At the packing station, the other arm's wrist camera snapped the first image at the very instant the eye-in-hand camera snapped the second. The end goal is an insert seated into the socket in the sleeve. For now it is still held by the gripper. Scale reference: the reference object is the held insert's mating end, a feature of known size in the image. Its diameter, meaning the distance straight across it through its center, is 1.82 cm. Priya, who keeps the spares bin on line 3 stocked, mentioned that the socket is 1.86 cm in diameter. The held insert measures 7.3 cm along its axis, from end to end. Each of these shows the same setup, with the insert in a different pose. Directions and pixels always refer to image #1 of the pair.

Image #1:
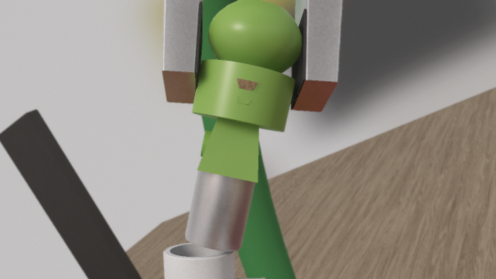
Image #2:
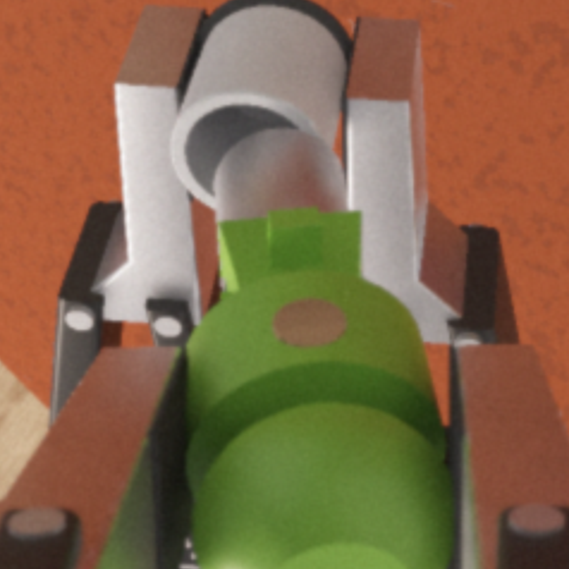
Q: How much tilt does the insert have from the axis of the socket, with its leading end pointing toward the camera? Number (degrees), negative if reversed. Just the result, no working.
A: 1
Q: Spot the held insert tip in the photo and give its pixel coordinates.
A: (212,243)
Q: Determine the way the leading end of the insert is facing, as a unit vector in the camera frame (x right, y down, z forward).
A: [-0.20, 0.97, 0.14]

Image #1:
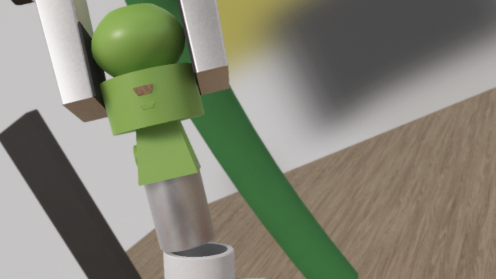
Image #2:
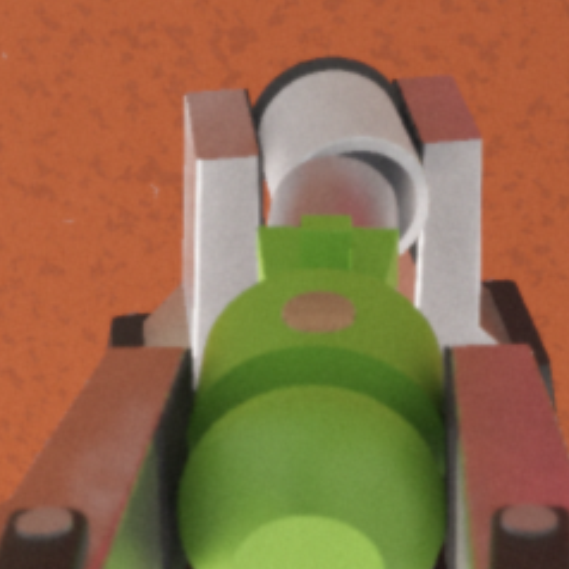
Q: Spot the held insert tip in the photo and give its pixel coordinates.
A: (188,243)
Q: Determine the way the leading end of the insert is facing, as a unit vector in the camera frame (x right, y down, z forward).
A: [0.23, 0.96, 0.17]

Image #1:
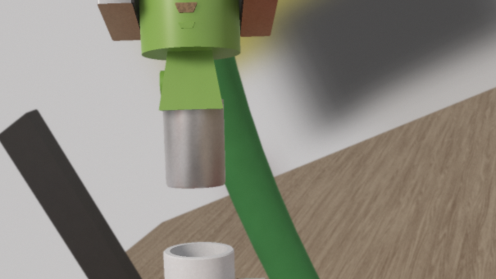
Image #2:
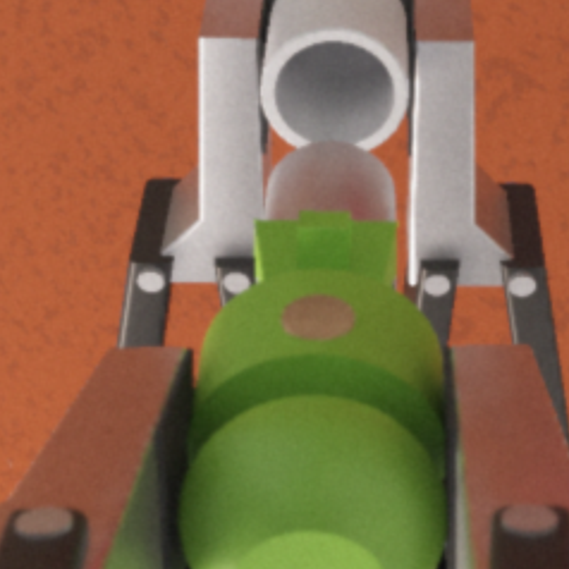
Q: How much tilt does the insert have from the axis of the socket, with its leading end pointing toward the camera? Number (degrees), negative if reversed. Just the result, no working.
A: 0
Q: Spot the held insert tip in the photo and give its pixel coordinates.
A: (195,185)
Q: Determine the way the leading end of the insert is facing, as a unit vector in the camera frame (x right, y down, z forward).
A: [0.03, 0.99, 0.16]

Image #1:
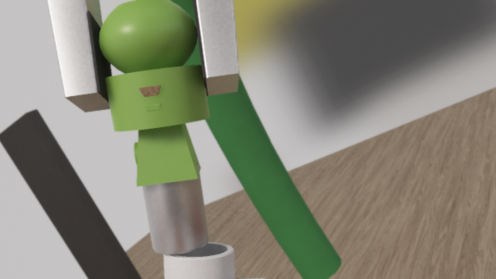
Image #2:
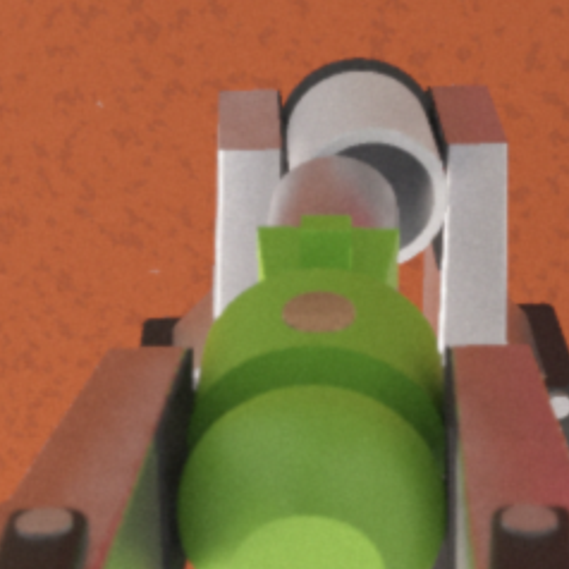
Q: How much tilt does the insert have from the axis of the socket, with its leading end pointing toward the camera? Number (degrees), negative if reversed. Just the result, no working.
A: -4
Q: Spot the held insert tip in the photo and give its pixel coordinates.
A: (181,245)
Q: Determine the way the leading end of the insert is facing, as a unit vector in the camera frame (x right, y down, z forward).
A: [0.13, 0.96, 0.23]
